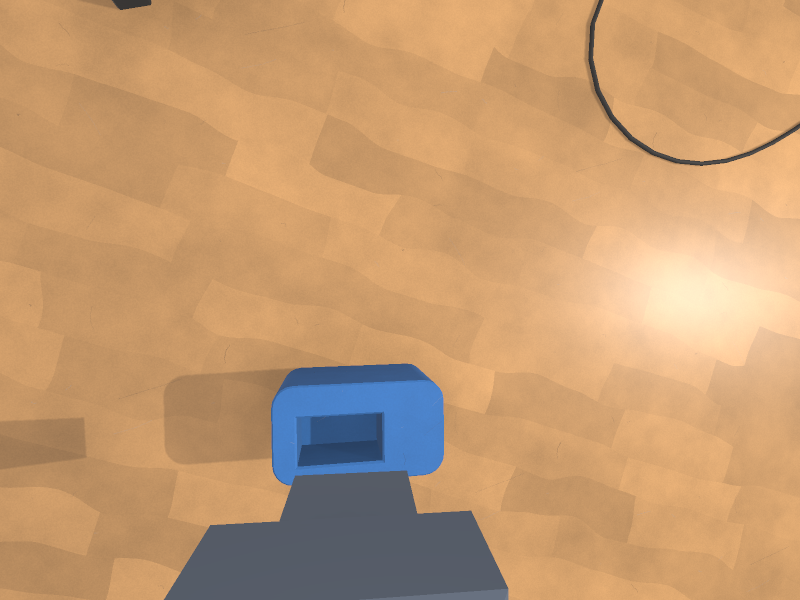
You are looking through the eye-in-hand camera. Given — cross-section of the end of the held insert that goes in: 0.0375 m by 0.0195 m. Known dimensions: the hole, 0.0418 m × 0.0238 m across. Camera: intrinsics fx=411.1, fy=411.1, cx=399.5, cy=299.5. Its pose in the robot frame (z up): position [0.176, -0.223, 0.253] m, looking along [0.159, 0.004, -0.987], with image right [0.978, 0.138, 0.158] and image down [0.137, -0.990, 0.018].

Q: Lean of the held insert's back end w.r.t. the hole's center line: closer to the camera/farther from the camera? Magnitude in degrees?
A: farther, 1°

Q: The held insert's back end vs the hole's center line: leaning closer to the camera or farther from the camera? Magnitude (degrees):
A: farther, 1°

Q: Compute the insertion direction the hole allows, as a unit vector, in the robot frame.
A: [0.00, 0.00, -1.00]

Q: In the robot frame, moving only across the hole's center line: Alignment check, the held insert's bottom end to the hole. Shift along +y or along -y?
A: -y

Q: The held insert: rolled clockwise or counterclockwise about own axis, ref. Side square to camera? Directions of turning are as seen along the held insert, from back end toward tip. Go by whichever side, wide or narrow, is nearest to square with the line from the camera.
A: counterclockwise

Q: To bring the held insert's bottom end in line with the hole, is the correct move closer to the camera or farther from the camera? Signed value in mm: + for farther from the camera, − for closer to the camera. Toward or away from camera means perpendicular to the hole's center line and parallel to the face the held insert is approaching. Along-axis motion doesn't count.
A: +2

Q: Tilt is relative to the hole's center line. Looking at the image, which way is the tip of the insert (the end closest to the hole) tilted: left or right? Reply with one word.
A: right

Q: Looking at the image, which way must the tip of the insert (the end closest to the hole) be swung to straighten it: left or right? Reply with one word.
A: left

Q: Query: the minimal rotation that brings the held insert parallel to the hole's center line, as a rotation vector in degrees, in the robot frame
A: [-2, 4, 0]
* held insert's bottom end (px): (351, 501)
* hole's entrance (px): (340, 440)
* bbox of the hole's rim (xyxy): [296, 413, 382, 467]
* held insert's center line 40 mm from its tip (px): (348, 589)
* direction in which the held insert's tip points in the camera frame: [-0.09, -0.04, 0.99]
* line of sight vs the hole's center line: 20°
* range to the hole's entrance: 21.6 cm
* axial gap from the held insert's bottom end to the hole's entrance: 65 mm
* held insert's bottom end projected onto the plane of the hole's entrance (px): (346, 435)
